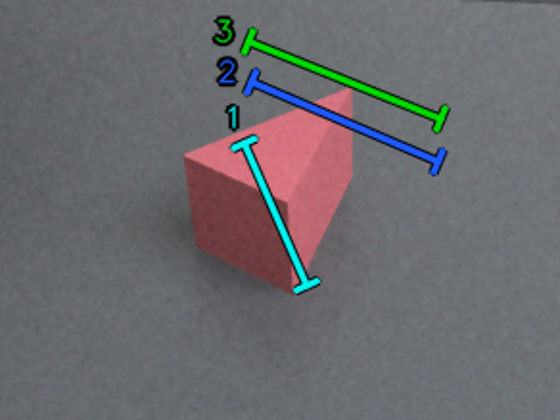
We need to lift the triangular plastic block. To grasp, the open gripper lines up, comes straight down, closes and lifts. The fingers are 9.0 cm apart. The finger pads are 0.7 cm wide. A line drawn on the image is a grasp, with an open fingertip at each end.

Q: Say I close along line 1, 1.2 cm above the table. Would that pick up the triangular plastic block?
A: Yes
